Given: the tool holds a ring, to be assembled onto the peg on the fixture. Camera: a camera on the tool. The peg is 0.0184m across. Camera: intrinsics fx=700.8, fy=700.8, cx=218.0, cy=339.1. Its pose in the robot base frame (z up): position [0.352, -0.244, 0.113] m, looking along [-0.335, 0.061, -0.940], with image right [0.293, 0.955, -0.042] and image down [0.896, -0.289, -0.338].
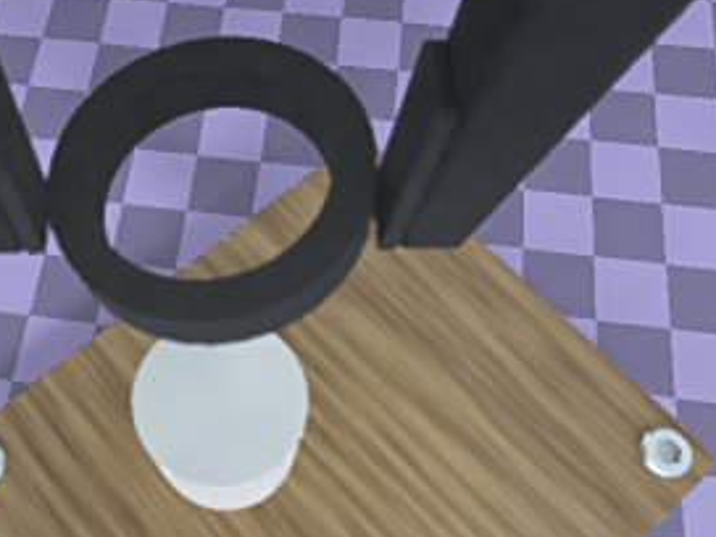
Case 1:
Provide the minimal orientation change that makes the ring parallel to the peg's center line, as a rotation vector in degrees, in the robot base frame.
[-5, 3, 0]
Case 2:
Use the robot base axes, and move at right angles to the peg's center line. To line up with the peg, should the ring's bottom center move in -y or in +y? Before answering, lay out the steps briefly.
Move right ≈ -1.9 mm, along [0.20, 0.98, 0.00]
Move away from the camera ≈ -18.3 mm, along [-0.98, 0.20, 0.00]
y: -1.9 × 0.98 + -18.3 × 0.2 = -5.5 mm
Answer: -y
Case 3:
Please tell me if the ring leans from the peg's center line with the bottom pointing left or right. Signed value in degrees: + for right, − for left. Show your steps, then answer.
Bottom at (216, 201)
10 mm back along its center line: (199, 141)
If it were straight, that would be at (211, 142)
The difference has a component of 11.6 px left
At about 11.29 px/mm, that's 11.6 / 11.29 = 1.0 mm
Its top leans asin(1.0 / 10) = 6° that way, so its bottom points right
Answer: 6
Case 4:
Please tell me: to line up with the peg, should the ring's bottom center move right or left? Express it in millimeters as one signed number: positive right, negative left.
-1.9
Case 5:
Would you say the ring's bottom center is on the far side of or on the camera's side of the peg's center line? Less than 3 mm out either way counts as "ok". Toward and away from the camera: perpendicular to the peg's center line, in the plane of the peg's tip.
far side
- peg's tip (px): (219, 398)
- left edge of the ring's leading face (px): (67, 226)
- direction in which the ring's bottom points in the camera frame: [0.15, 0.36, 0.92]
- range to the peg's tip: 7.3 cm
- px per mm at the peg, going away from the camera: 9.3
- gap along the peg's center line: 8.4 mm
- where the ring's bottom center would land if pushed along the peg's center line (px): (219, 240)
